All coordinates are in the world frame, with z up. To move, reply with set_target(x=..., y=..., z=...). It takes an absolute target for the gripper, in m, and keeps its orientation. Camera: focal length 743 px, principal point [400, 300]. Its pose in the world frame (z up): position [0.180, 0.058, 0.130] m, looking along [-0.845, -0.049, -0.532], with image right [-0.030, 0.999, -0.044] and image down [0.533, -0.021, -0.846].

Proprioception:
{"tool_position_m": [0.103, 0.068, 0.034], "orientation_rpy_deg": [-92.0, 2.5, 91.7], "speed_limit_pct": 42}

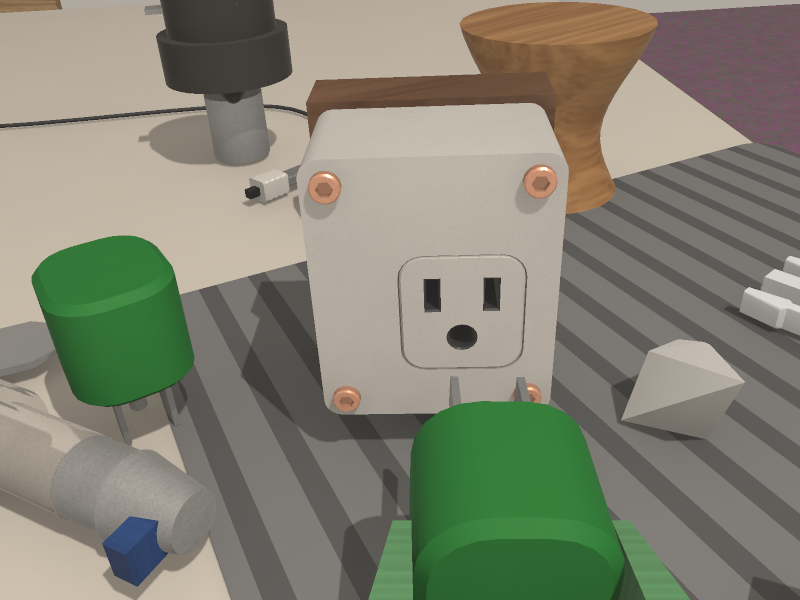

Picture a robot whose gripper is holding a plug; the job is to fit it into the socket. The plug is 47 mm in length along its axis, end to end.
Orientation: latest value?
[-92.0, 2.5, 91.7]

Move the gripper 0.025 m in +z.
set_target(x=0.103, y=0.068, z=0.059)

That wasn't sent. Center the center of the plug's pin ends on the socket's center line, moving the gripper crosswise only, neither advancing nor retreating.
set_target(x=0.103, y=0.065, z=0.042)
